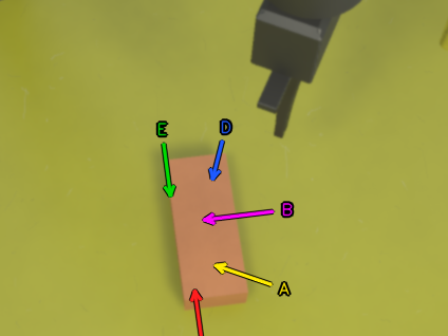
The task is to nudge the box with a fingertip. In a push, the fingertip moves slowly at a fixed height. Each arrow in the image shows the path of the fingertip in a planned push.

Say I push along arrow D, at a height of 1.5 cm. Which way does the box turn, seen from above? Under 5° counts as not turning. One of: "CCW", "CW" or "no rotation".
no rotation
